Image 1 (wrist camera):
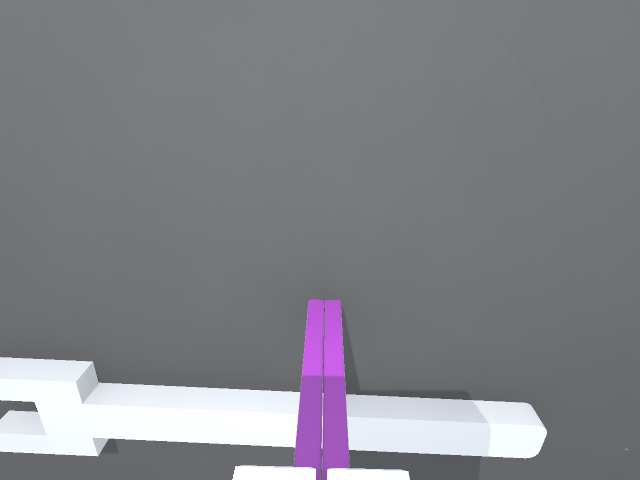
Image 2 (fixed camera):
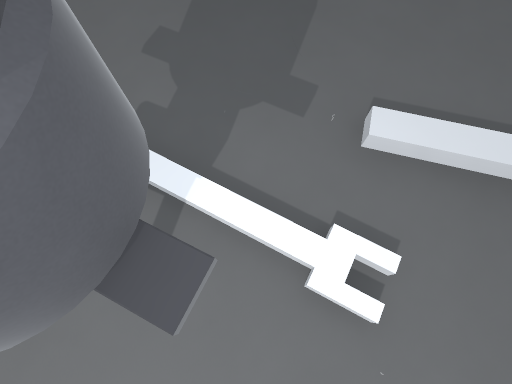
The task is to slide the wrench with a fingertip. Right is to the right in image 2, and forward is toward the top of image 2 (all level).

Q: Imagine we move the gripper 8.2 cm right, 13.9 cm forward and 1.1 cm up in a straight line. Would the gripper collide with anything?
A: Yes.
